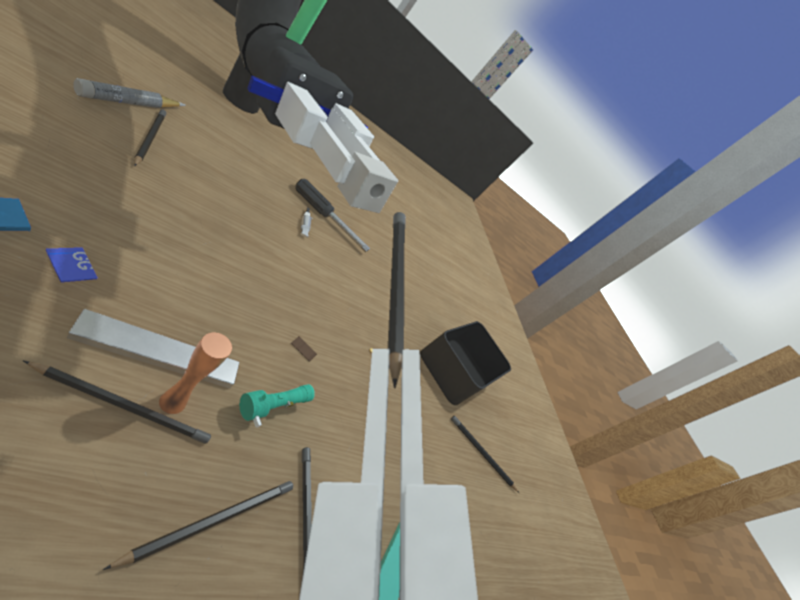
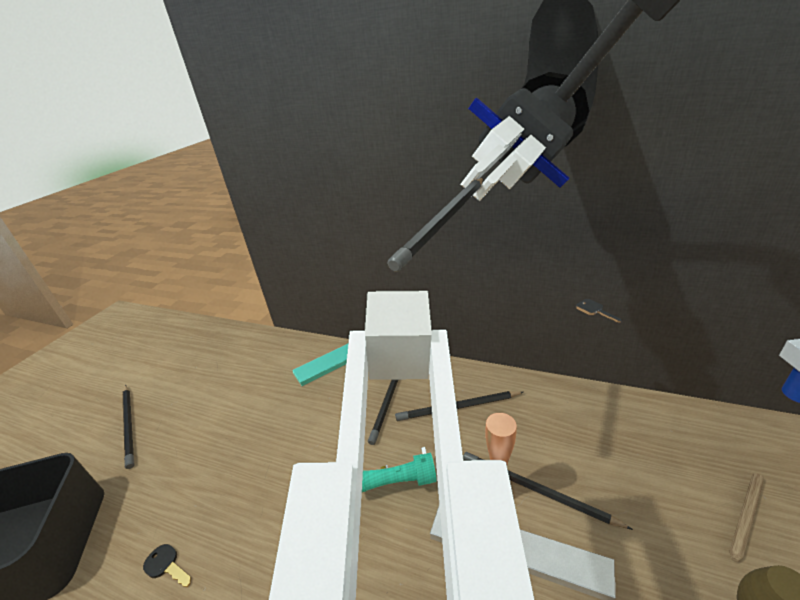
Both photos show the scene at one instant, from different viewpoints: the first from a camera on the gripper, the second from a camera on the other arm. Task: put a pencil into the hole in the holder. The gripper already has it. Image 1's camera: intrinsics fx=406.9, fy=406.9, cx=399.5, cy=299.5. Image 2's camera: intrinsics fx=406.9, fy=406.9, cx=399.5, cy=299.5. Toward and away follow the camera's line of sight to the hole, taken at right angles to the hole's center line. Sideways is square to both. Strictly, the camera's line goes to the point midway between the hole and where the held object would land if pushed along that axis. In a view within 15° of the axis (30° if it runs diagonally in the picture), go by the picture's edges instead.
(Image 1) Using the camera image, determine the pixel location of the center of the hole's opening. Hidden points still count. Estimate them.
(377, 191)
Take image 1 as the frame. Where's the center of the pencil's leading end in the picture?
(399, 216)
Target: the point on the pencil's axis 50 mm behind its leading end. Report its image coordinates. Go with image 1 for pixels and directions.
(398, 264)
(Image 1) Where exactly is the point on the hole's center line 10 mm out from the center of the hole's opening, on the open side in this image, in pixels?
(384, 199)
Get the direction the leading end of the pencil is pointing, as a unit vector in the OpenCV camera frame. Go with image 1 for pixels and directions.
[0.01, -0.65, 0.76]
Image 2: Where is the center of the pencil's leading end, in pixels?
(393, 265)
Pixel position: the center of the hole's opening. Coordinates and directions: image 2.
(396, 309)
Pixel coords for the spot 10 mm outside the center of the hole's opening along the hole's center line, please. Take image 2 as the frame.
(396, 293)
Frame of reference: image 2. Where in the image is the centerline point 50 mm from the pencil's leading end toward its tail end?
(436, 223)
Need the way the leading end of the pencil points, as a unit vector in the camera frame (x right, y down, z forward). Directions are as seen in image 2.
[-0.47, 0.53, -0.70]
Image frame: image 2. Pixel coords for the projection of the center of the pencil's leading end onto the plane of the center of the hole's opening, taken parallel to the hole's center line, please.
(393, 308)
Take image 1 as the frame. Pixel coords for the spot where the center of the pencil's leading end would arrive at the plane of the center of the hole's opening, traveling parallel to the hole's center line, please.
(379, 190)
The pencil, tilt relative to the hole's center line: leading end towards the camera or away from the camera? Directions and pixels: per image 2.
towards
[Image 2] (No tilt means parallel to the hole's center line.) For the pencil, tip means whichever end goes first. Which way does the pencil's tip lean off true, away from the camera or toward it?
Toward
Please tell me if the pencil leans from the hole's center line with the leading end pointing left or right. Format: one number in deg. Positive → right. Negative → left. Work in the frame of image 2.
-29
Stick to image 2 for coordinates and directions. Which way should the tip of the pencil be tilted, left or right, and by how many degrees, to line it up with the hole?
Right, 29 degrees
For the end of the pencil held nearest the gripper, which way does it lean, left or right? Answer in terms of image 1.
left
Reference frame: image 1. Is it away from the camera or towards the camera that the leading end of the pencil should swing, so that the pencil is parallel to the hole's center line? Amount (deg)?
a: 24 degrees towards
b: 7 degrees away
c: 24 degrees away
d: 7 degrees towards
a
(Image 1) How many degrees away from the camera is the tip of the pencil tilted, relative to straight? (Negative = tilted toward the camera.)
24°
